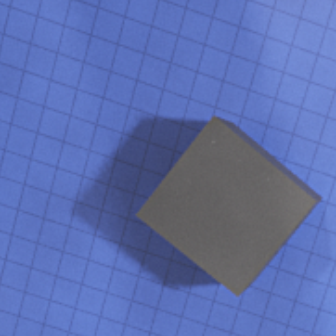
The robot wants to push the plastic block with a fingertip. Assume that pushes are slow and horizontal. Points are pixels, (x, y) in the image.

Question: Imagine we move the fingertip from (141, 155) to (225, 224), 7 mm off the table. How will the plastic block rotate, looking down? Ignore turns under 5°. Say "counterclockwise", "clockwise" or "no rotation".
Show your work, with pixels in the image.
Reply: In the image, it goes mostly right.
The center of mass is at (235, 206). Projected to the push's height, it's at (240, 204).
The push's line passes below the center of mass.
Pushing right, below the center of mass, turns it counterclockwise.
Answer: counterclockwise
